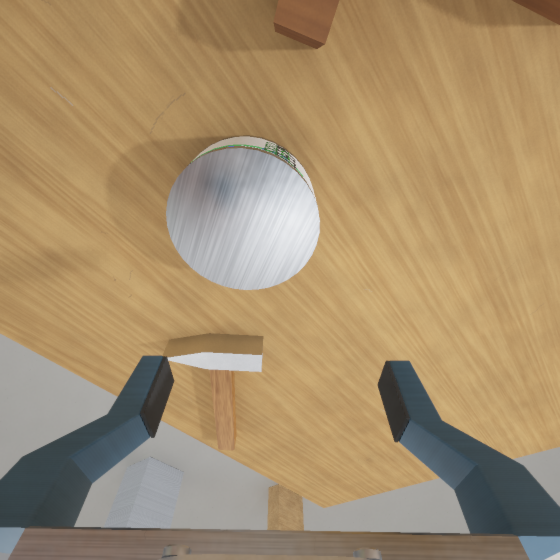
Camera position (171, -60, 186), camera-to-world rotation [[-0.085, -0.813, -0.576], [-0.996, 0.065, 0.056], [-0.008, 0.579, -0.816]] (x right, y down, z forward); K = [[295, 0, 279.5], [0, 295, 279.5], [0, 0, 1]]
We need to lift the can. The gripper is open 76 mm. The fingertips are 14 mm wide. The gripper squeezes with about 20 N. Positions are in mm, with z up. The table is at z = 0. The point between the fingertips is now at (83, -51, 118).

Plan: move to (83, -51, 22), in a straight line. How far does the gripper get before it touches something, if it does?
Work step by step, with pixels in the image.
Path of the gripper's tip: (276, 370) to (279, 244)
Height above the table: 118 mm to 22 mm
After 83 mm, a finger hits the can at (215, 262).
Answer: About 83 mm

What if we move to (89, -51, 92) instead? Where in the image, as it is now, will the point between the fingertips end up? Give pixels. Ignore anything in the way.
(276, 310)

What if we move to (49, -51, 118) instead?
(283, 420)

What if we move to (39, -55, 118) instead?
(295, 432)

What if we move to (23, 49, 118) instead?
(87, 456)
